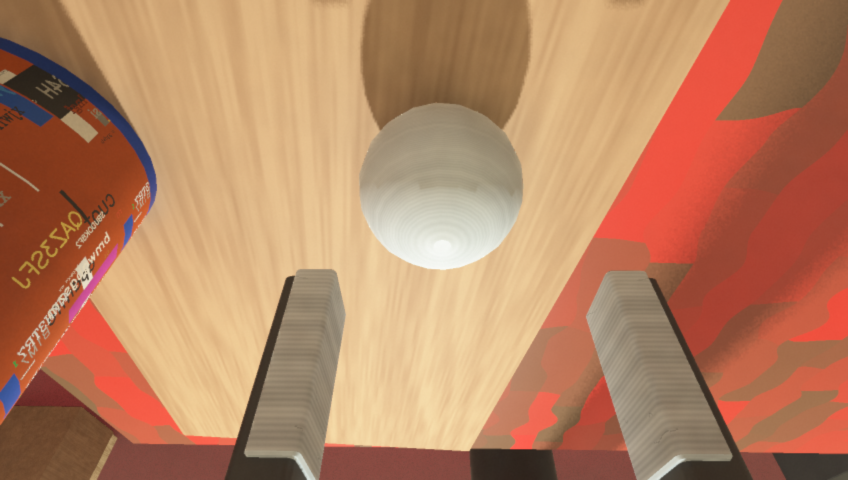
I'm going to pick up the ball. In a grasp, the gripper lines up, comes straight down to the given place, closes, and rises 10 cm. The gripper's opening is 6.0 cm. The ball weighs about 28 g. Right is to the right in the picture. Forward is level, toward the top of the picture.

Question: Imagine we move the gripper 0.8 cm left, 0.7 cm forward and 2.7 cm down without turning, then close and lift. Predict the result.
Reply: It's held firmly, and lifts cleanly.

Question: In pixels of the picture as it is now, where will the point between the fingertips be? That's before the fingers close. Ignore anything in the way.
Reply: (435, 199)

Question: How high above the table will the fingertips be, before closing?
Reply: 2.7 cm
